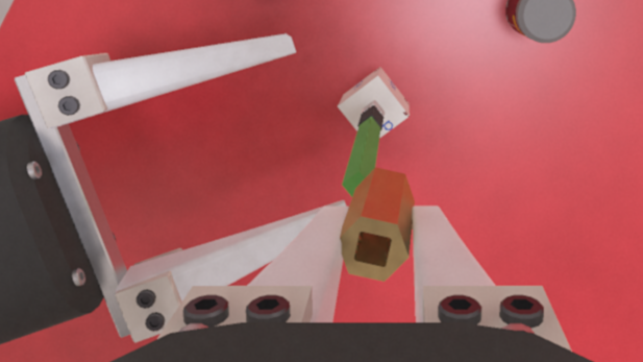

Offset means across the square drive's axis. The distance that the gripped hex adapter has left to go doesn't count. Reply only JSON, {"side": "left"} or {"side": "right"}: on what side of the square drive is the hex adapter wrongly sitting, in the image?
{"side": "right"}
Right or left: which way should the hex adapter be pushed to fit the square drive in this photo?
It should be pushed to the left.
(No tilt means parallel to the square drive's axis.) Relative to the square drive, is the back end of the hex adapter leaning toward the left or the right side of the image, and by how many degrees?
Toward the left side, 3 degrees
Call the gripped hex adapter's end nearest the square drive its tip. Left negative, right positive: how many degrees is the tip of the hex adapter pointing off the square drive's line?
3°
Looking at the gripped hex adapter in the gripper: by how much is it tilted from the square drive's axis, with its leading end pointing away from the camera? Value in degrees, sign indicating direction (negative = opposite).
-2
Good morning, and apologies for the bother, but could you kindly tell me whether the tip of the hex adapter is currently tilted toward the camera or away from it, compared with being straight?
Toward
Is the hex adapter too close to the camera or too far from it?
Too close
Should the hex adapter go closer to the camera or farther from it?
Farther
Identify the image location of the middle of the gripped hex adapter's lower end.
(385, 194)
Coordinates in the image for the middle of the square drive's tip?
(357, 186)
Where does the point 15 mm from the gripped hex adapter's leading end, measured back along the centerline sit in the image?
(379, 219)
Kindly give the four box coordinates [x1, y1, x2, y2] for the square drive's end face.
[341, 171, 373, 201]
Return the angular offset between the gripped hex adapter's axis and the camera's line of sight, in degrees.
22
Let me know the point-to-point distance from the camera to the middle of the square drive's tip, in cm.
17.4 cm
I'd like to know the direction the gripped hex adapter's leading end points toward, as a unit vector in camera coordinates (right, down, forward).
[0.06, -0.24, 0.97]
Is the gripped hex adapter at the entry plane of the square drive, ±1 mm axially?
no
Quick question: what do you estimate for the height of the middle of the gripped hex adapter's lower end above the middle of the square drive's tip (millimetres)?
18.0
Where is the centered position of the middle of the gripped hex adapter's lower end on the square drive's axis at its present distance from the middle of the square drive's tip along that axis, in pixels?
(351, 210)
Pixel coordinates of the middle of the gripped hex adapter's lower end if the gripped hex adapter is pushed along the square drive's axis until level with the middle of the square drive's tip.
(387, 171)
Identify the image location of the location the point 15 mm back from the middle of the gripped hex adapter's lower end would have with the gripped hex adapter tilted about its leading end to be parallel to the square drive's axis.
(383, 217)
